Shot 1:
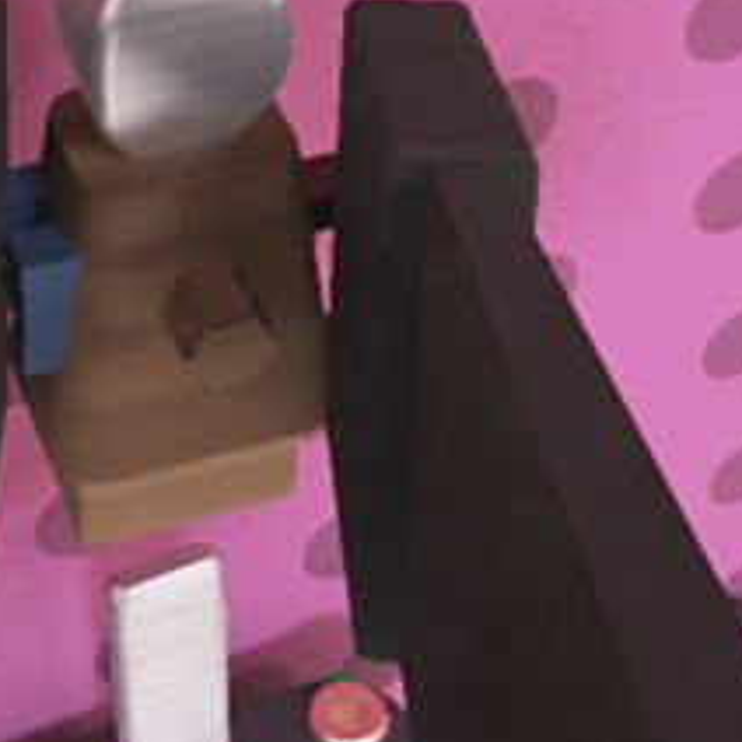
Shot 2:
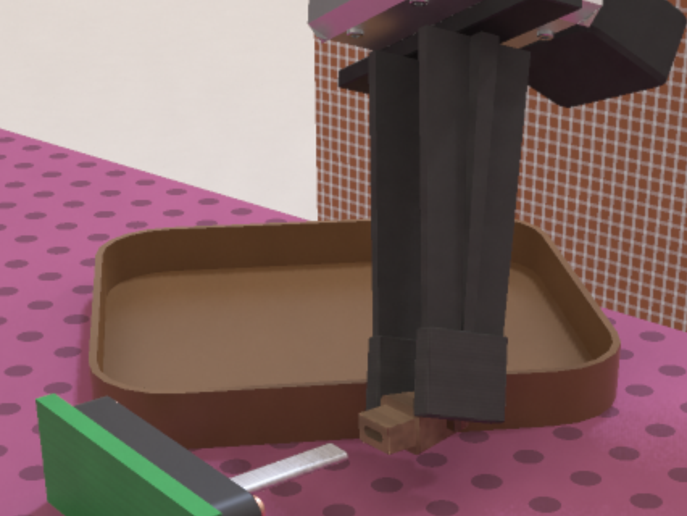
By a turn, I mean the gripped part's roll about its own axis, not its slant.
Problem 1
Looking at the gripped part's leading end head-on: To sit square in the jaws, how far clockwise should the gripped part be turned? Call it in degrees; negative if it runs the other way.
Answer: -20
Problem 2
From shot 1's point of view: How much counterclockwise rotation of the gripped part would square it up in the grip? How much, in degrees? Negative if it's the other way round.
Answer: -20
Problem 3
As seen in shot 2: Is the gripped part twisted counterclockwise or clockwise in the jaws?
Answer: Clockwise
